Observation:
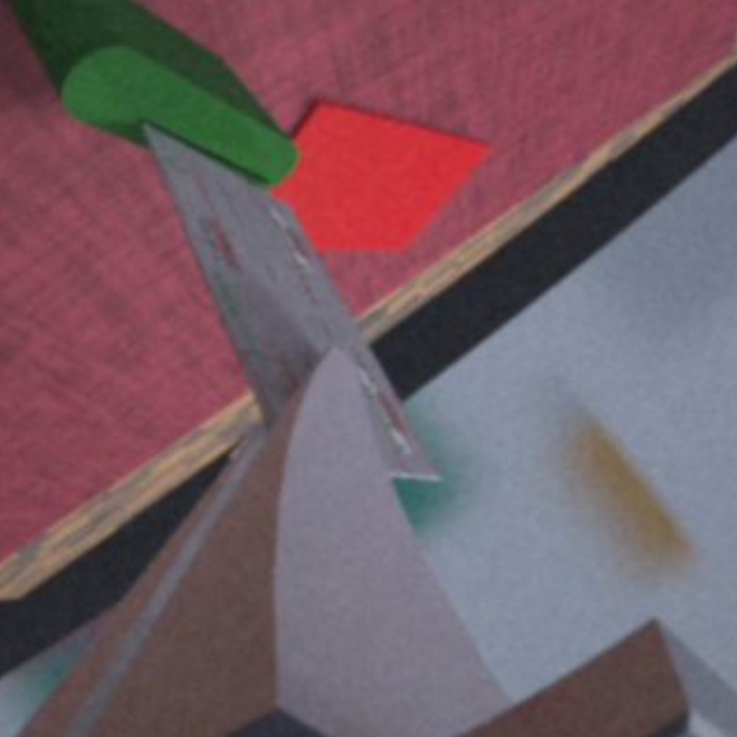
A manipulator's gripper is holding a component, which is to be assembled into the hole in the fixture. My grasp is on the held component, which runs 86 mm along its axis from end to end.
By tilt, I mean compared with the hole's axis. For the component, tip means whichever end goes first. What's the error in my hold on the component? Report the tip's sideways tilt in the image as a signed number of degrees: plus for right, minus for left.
7°

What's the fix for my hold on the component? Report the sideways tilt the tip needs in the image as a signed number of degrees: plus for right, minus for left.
-7°

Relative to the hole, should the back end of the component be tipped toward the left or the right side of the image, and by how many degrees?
Toward the right side, 7 degrees

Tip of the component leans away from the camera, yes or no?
Yes

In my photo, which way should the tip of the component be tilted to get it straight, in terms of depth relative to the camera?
Toward the camera
